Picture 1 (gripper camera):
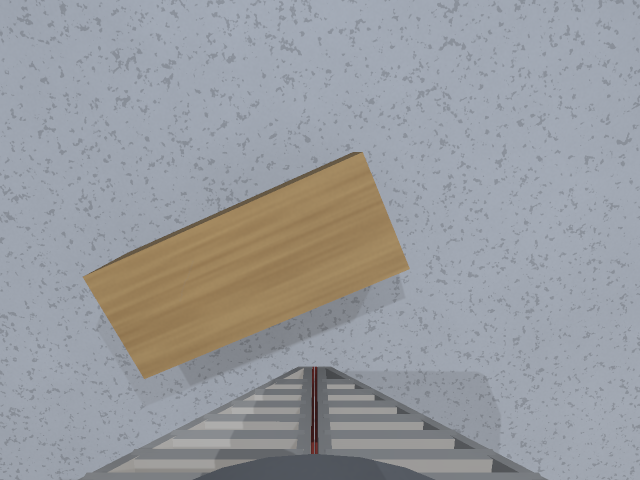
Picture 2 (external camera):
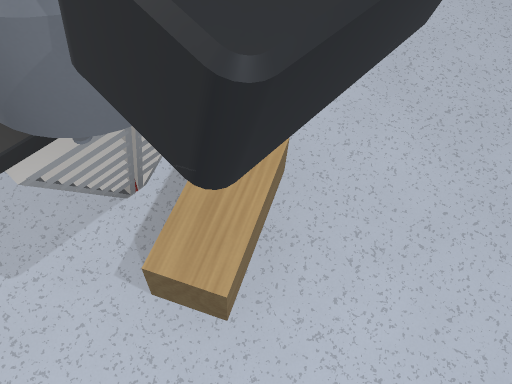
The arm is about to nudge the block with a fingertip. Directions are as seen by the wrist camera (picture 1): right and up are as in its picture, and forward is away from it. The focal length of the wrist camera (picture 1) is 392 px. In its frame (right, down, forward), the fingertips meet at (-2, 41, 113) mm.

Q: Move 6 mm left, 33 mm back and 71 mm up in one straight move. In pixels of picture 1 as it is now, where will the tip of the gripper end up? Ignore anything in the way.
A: (285, 92)

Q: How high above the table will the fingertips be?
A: 25 mm

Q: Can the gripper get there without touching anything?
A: No.
